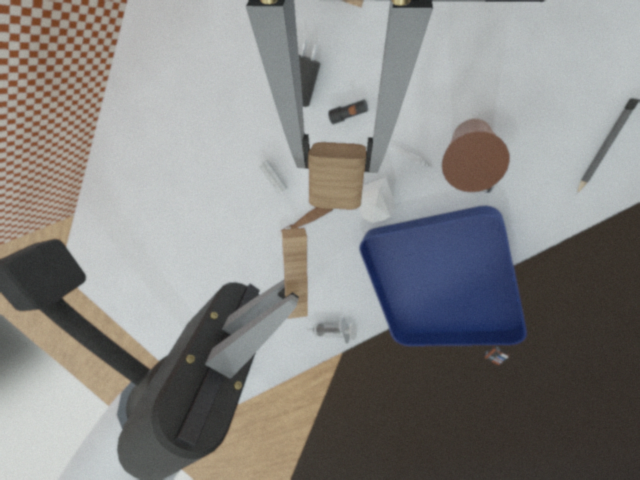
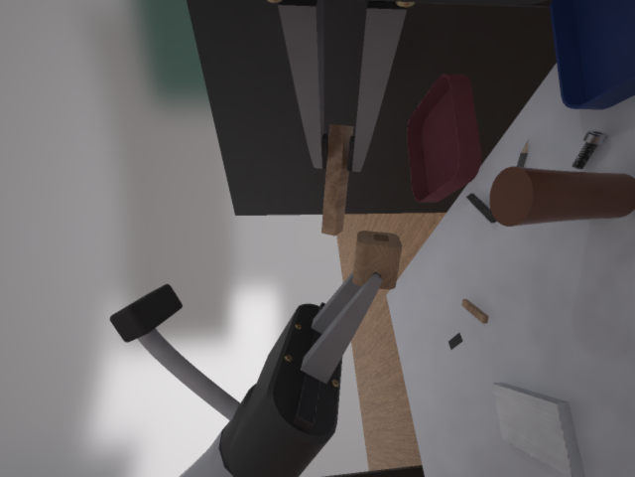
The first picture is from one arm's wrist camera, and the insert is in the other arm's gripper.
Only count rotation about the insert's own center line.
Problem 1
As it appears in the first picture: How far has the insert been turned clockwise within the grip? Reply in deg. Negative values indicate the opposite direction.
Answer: -18.6
